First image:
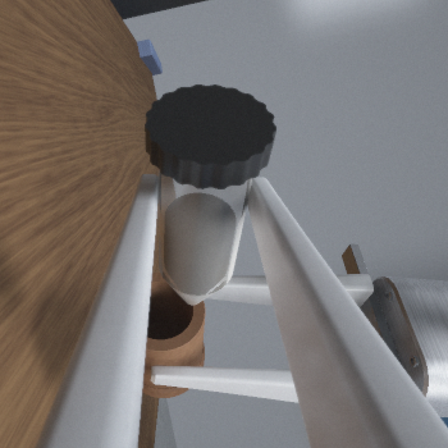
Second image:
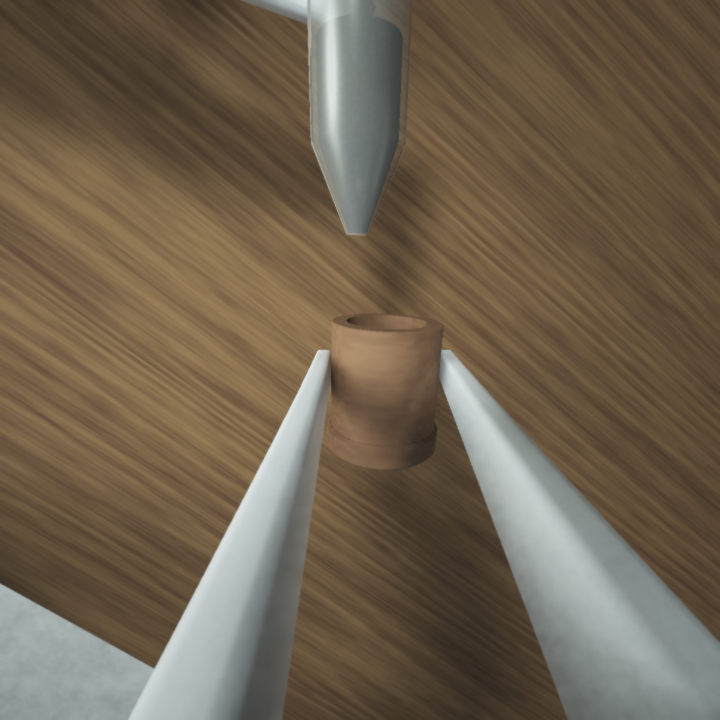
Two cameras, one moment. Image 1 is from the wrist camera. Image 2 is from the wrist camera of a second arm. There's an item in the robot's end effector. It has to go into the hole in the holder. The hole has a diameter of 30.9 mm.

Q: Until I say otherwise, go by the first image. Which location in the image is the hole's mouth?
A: (160, 309)
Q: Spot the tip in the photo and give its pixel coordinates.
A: (192, 297)
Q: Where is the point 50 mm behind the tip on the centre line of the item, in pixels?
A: (200, 218)
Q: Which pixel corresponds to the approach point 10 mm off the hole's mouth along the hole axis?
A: (160, 297)
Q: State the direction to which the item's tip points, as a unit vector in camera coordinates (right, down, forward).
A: [0.01, 0.70, 0.72]
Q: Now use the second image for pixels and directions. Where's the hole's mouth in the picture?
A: (387, 321)
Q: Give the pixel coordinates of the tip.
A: (357, 235)
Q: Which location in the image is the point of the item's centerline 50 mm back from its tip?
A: (359, 40)
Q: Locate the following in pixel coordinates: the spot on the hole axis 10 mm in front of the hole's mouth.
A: (388, 294)
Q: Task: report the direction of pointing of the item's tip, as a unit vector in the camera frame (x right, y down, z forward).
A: [-0.01, 0.95, 0.31]
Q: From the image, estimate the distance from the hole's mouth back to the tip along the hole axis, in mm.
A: 29.4 mm
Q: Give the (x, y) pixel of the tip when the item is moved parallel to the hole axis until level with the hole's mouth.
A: (355, 327)
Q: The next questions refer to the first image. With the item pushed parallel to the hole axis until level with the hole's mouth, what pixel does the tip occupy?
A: (190, 332)
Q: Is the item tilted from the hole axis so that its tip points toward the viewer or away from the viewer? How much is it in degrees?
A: away, 1°
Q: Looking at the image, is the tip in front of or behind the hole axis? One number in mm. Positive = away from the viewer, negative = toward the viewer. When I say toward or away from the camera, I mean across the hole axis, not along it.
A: -11.8
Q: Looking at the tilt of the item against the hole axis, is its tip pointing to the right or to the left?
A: left
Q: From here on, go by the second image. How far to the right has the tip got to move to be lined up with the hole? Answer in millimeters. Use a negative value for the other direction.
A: 11.4
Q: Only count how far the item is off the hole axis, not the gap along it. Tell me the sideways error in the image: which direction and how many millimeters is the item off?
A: Left, 11.4 mm
